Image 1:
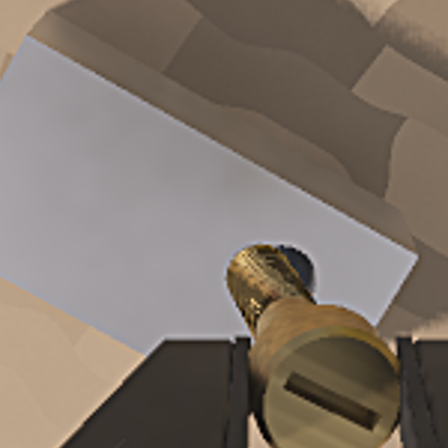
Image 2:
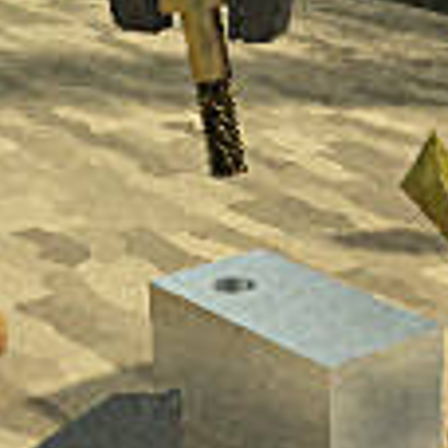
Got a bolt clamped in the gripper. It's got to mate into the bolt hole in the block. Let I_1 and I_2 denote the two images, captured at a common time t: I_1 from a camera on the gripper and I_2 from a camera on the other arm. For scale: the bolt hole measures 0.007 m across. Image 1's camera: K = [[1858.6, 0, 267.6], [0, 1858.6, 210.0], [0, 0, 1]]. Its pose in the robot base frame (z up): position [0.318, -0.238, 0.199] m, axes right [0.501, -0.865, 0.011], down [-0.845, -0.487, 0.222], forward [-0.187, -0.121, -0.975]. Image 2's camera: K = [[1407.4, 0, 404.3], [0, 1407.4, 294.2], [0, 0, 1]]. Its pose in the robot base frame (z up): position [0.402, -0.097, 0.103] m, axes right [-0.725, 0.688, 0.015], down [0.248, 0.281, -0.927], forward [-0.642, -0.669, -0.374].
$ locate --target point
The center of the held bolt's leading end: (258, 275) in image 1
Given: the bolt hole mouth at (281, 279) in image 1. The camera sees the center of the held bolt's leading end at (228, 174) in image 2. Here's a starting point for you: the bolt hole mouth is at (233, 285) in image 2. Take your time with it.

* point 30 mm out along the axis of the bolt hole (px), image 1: (288, 372)
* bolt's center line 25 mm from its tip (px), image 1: (318, 378)
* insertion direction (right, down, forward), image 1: [-0.01, -0.22, 0.97]
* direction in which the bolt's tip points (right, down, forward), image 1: [-0.19, -0.28, 0.94]
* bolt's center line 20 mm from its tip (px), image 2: (205, 39)
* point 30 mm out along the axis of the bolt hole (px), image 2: (227, 99)
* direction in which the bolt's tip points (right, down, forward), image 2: [0.14, 0.95, 0.27]
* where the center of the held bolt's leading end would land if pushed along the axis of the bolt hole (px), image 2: (232, 300)
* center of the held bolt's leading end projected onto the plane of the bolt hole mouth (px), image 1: (257, 222)
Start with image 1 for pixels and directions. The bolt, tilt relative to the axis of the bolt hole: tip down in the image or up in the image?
up
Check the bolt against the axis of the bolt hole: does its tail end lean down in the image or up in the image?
down
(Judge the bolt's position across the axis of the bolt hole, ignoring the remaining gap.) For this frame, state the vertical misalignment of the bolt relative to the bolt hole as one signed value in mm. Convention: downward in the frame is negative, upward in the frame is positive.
+5.8 mm
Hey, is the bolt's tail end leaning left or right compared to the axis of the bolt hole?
right
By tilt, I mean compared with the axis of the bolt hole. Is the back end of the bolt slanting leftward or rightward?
It slants rightward.
